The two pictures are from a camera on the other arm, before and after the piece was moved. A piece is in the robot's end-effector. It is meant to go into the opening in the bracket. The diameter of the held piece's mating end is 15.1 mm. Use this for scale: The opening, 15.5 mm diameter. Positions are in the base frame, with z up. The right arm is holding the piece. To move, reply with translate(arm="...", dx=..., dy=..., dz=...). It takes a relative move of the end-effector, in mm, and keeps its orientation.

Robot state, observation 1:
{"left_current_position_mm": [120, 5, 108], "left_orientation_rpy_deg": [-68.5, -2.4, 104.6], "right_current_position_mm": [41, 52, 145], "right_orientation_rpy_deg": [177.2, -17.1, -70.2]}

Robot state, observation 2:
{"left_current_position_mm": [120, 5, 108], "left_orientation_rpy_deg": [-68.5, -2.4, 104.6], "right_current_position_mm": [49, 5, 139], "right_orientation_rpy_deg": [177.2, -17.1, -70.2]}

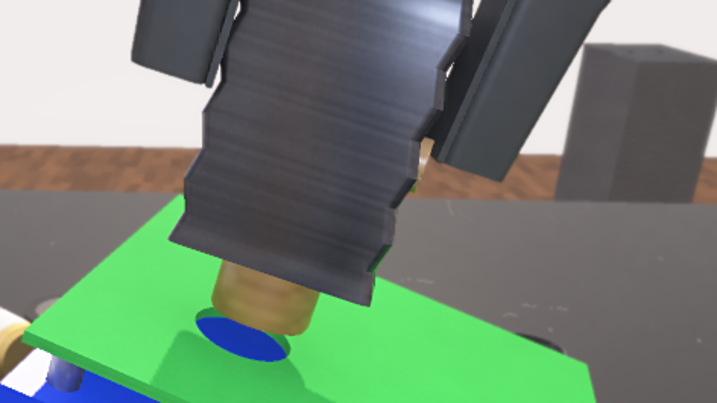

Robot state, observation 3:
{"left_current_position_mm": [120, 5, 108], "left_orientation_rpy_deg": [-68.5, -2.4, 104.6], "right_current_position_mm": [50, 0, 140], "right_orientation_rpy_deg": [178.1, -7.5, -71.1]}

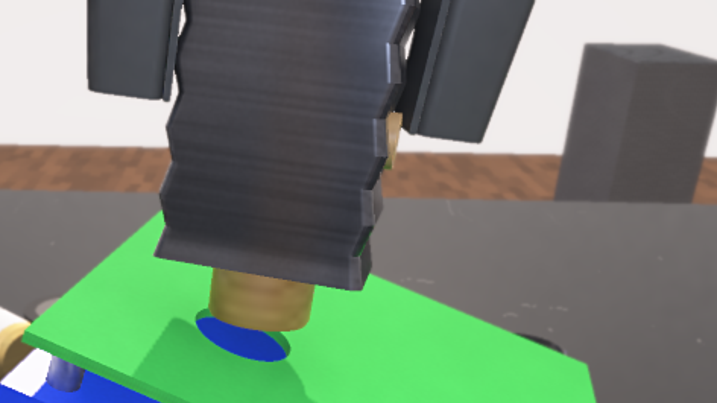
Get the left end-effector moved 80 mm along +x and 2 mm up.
translate(arm="left", dx=80, dy=0, dz=2)
